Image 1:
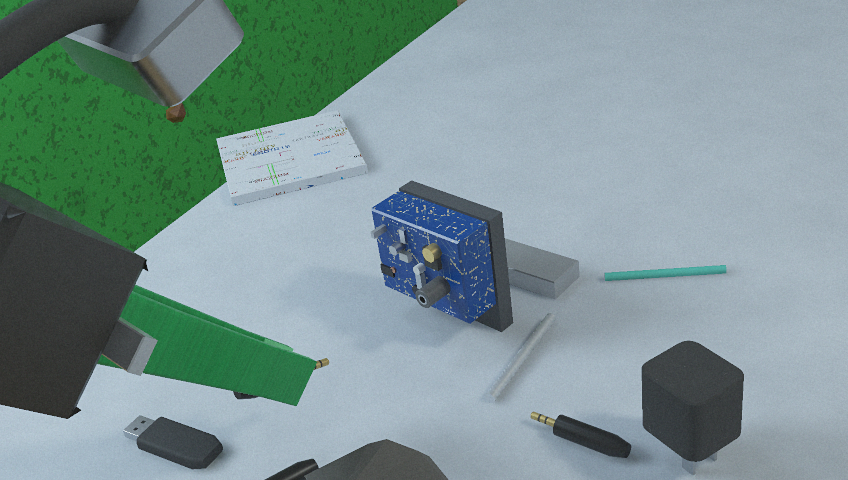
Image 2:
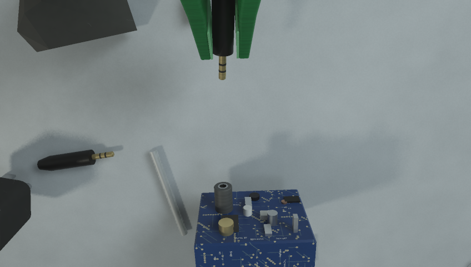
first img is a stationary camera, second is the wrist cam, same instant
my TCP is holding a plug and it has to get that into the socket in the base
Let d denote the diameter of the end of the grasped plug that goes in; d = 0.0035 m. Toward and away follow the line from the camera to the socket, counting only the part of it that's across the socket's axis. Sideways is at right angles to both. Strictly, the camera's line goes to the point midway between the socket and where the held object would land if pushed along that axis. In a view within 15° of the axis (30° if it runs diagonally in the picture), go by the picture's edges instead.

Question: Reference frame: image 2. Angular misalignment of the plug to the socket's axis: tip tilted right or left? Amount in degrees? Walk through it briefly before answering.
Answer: Tip at [222, 79]
30 mm back along its center line: [223, 16]
If it were straight, that would be at [219, 13]
The difference has a component of 3.6 px right
At about 2.27 px/mm, that's 3.6 / 2.27 = 1.6 mm
Its tail end leans asin(1.6 / 30) = 3° that way, so its tip points left
=> left, 3°
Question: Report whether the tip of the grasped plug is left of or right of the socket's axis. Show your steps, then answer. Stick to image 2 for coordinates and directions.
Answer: Tip at [222, 79], socket at [222, 186]
Gap along the axis ≈ 60.5 mm
Pushed straight in, it lands at [227, 187]
Its miss has a component of 4.2 px right
Scale that way ≈ 1.8 px/mm
Offset = 4.2 / 1.8 = 2.3 mm
=> right
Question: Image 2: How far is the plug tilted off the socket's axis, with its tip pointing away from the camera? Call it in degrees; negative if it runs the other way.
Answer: 16
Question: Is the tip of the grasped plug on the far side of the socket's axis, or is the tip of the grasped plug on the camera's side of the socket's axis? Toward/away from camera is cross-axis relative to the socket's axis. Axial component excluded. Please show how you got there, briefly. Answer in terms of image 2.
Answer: Image 2: tip at [222, 79], socket at [222, 186]
Image 1: tip at [327, 361], socket at [422, 299]
Let g be the gap along the axis, d the offset away from image 2's camera, and s the offset to the right in image 2
s ≈ 2.4 mm
In image 2 it looks 51.2 mm out along the axis: 0.86 g + 0.51 d = 51.2
In image 1 it looks -2.7 mm across the axis (down is positive): 0.75 d - 0.66 s = -2.7
Solving: g = 60.4 mm, d = -1.5 mm
=> camera's side
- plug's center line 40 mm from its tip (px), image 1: [253, 386]
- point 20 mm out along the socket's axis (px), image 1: [393, 320]
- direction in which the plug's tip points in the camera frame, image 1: [0.73, -0.19, 0.65]
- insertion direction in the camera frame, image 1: [0.68, -0.46, 0.57]
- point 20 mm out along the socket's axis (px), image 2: [221, 153]
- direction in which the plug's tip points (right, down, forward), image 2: [-0.04, 0.79, 0.61]
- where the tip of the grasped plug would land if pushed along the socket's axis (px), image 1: [418, 295]
